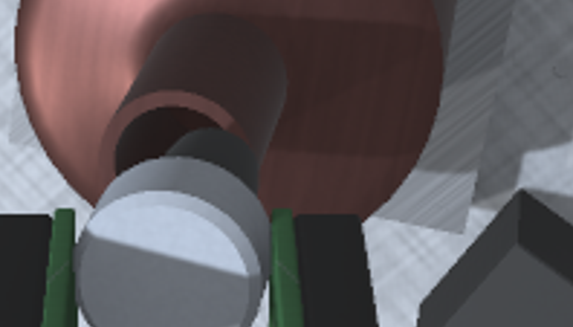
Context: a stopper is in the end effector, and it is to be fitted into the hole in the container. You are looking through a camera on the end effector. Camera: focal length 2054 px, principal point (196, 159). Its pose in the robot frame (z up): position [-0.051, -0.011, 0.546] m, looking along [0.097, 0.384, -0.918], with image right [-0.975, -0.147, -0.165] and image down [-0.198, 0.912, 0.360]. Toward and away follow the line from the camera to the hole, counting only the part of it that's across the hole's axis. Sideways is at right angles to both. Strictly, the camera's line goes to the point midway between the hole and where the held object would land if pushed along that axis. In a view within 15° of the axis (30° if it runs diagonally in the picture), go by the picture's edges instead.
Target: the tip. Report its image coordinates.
(212, 172)
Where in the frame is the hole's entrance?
(176, 165)
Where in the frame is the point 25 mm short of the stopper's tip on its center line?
(167, 276)
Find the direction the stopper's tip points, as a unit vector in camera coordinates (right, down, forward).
[0.16, -0.36, 0.92]
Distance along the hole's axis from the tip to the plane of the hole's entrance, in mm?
6.9 mm
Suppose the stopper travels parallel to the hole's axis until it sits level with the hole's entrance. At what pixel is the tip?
(223, 147)
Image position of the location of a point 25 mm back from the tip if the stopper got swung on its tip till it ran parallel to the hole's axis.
(167, 276)
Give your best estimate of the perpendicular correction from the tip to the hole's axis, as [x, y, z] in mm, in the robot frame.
[4.5, 3.0, 0.0]
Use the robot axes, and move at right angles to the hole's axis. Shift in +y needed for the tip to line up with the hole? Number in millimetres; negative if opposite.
3.0
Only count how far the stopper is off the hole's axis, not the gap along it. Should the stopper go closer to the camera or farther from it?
Farther
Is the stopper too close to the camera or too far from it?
Too close
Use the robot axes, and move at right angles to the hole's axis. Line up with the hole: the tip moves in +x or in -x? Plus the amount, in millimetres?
+x, 4.5 mm
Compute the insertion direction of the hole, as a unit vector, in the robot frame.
[0.00, 0.00, -1.00]
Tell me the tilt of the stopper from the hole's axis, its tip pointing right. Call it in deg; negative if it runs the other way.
0
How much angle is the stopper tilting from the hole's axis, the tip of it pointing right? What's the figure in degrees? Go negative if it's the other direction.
0
